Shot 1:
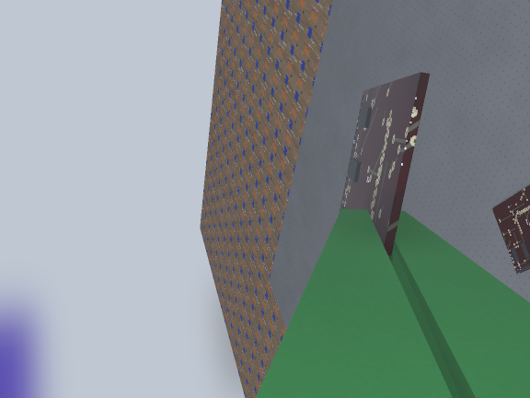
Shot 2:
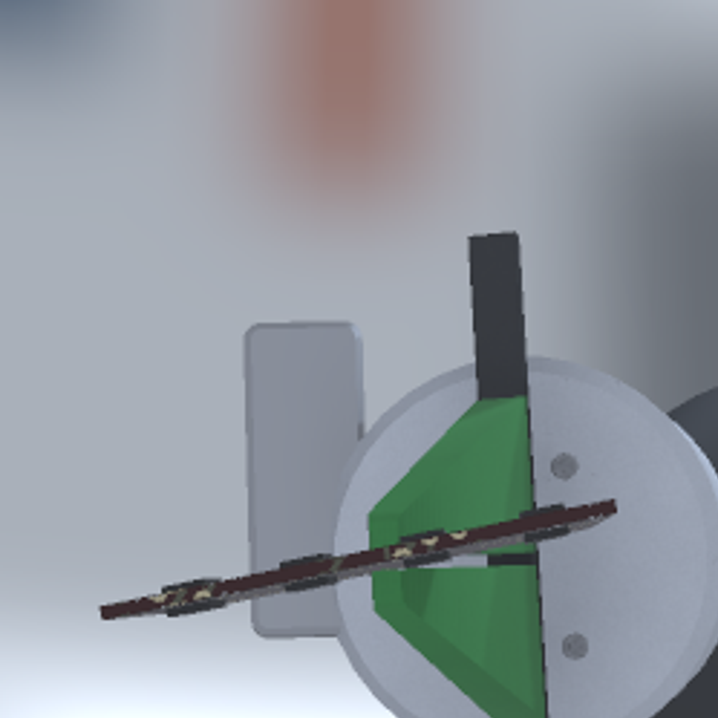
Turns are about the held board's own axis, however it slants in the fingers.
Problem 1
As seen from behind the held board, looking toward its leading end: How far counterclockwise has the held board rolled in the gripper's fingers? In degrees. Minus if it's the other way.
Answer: -8.2
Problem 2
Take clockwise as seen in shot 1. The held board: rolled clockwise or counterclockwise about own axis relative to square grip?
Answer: Clockwise
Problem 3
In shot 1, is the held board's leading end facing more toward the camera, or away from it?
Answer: Away
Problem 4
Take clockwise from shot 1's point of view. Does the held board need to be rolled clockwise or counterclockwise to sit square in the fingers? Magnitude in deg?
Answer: 8.2° counterclockwise
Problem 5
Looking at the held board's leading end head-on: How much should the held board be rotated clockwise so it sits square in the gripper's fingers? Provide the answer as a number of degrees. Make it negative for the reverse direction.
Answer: +8.2
